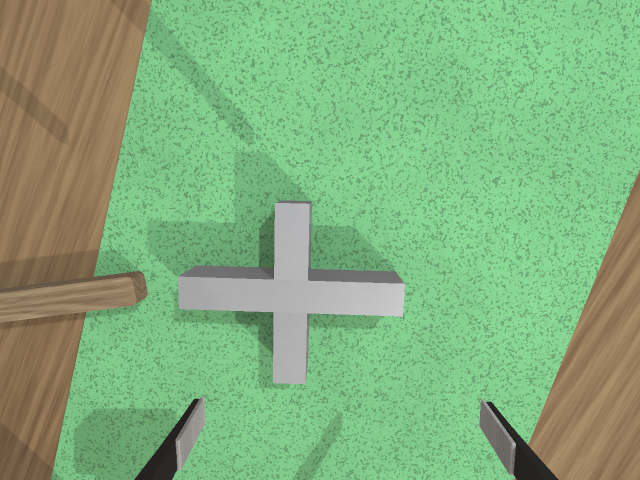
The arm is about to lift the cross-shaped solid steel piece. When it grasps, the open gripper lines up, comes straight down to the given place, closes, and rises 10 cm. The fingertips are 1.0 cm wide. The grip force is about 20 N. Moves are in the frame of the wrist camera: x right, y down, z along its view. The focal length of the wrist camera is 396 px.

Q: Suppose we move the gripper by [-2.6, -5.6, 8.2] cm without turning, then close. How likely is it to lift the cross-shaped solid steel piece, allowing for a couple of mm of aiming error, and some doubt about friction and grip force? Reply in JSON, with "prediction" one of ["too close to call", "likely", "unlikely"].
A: {"prediction": "too close to call"}
